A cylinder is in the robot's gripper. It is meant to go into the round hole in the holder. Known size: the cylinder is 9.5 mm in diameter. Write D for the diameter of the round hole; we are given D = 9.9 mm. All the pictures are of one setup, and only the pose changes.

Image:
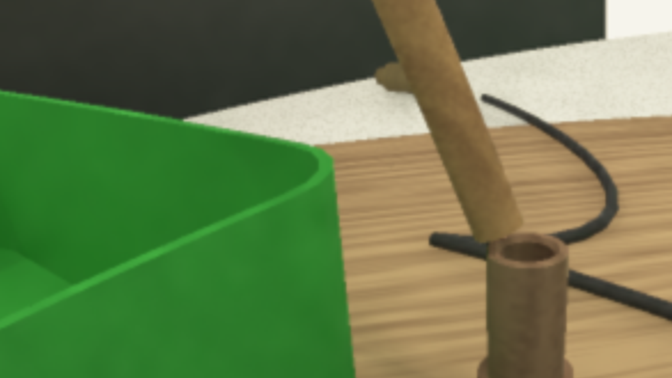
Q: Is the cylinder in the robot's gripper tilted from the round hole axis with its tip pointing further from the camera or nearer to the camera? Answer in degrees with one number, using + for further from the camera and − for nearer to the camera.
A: -2

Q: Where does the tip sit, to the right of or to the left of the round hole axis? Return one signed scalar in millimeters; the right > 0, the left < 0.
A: -5.1
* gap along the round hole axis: 3.7 mm

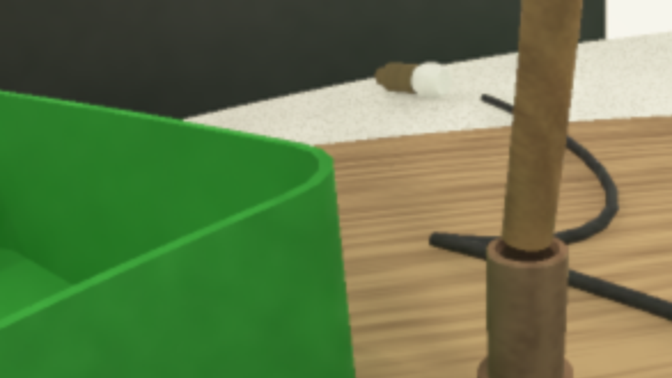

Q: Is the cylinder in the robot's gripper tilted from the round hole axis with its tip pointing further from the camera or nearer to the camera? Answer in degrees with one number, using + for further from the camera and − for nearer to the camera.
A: +7

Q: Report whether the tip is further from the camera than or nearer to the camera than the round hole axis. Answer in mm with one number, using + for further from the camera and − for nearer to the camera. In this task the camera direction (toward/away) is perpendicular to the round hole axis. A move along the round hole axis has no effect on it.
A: +1.9

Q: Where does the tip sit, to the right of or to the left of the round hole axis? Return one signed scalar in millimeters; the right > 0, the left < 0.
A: 0.0
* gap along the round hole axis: 1.4 mm

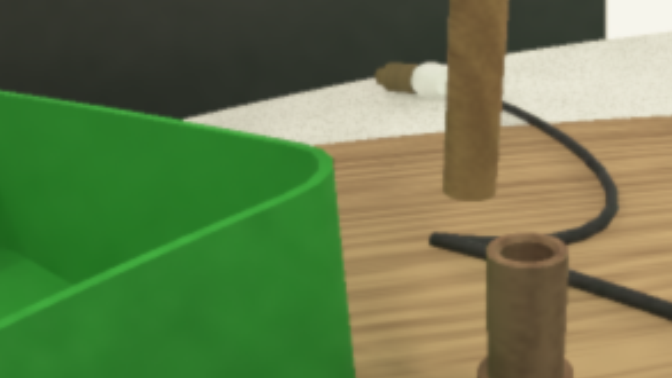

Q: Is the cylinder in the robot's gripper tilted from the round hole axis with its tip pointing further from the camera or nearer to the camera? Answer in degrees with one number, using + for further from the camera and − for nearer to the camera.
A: +3

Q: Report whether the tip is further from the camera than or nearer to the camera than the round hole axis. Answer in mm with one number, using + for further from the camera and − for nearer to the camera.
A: +1.0

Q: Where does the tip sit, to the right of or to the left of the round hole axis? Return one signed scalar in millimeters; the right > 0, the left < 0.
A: -10.3
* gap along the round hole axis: 10.8 mm

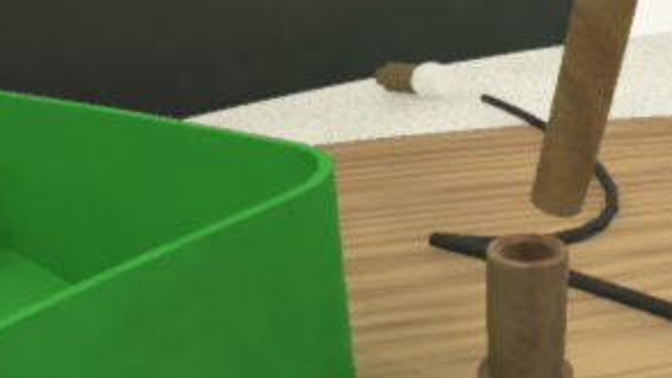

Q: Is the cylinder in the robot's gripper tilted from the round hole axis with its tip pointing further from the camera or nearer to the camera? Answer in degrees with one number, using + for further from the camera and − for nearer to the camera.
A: +13

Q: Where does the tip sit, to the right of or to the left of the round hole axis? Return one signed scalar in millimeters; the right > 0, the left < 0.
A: +5.1
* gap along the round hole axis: 9.1 mm

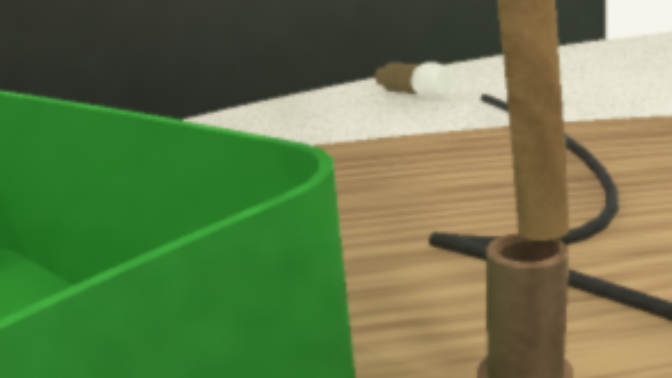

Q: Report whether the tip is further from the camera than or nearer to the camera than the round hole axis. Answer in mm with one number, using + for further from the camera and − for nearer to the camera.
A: +3.4

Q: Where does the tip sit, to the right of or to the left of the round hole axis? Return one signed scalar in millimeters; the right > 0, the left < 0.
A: +3.0
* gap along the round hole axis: 2.2 mm

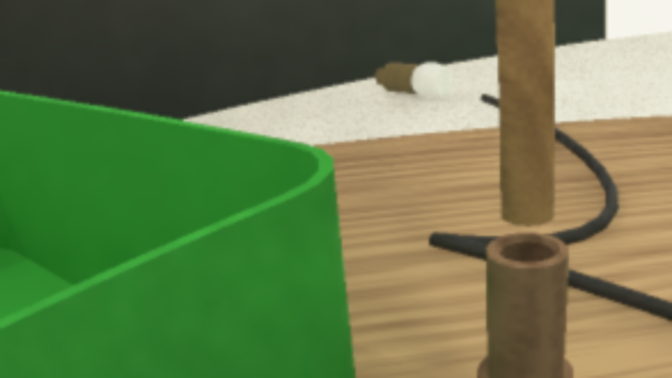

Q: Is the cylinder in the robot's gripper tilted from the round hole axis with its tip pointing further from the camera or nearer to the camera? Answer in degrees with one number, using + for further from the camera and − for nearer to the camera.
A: 0

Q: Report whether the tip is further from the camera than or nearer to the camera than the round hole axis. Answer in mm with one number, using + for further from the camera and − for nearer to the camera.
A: 0.0

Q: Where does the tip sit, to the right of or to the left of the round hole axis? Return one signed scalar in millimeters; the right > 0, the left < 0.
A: 0.0
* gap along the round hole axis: 6.3 mm

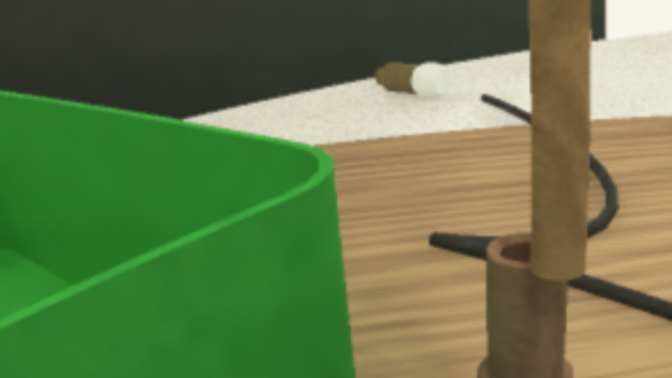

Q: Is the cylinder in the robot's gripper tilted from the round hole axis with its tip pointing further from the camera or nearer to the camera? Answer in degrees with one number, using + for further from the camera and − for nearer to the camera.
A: 0

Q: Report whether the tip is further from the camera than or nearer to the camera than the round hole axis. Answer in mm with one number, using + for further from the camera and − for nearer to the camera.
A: -8.4

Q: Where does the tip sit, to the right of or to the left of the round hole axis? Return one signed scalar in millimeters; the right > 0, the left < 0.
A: +5.5
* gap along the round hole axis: 0.2 mm
